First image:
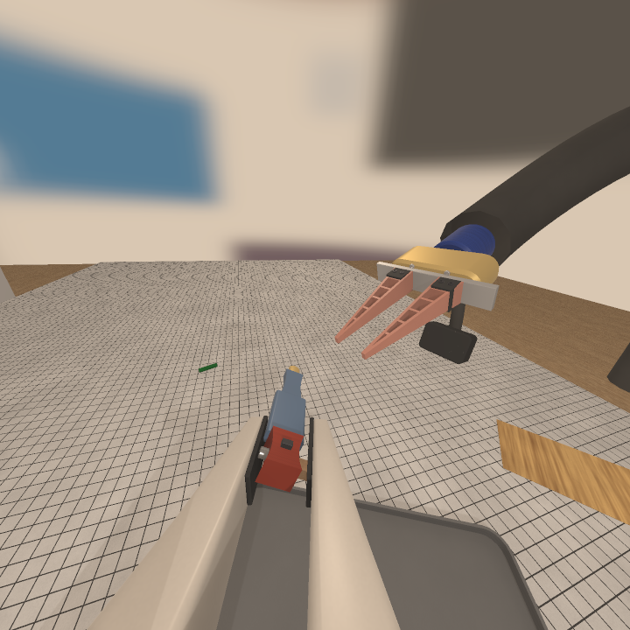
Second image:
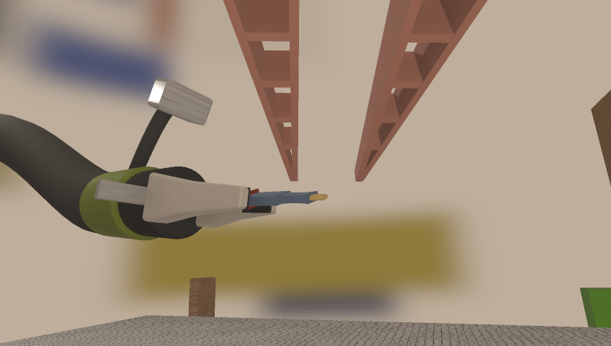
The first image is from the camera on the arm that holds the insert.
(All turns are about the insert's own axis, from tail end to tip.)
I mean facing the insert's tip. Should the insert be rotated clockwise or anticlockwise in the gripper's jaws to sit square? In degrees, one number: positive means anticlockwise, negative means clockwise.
-21
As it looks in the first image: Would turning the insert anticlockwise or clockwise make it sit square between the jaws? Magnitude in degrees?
Anticlockwise, 21°
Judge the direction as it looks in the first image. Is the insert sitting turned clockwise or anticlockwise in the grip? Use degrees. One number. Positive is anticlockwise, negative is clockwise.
-21
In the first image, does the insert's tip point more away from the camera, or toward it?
Away
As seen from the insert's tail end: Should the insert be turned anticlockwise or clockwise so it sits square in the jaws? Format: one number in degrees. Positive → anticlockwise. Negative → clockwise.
21
